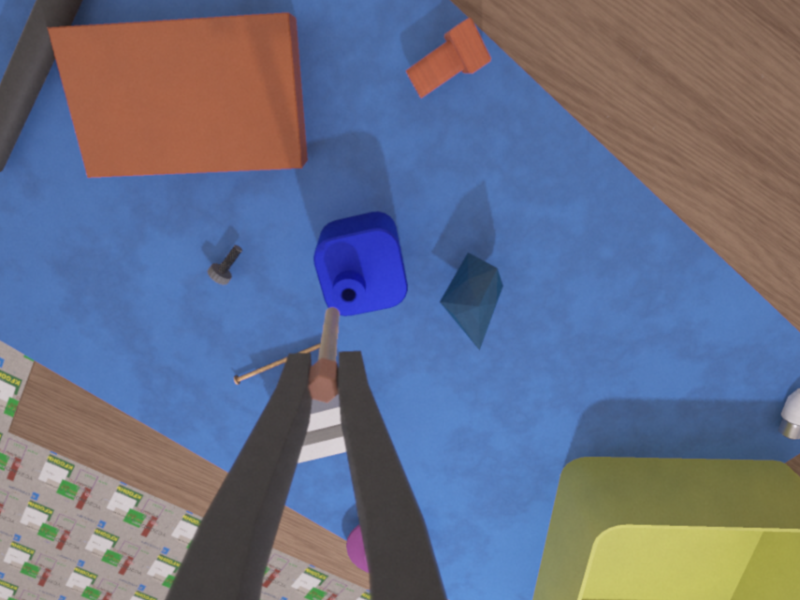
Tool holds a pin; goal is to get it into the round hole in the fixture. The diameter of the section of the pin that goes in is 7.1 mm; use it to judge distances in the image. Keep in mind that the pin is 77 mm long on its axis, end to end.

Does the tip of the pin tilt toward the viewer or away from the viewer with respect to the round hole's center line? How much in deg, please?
Away, 5 degrees
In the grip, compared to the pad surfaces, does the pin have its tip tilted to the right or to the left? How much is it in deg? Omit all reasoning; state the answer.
Right, 1 degree
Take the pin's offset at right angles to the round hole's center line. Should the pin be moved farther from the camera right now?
No
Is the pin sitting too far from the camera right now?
Yes
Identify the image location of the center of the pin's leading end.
(332, 313)
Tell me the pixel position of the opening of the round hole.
(348, 295)
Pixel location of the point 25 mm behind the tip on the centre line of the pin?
(330, 333)
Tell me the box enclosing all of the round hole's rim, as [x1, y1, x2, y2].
[341, 288, 355, 302]
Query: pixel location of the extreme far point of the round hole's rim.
(347, 302)
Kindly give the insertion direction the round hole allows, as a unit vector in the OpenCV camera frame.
[0.04, -0.42, 0.90]
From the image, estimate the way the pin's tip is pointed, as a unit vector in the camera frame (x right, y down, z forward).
[0.02, -0.35, 0.94]
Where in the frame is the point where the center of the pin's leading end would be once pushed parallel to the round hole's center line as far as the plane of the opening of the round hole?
(333, 305)
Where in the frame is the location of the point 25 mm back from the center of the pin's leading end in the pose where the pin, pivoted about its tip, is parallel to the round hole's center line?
(328, 337)
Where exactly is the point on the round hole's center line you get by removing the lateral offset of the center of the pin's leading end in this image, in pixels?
(347, 303)
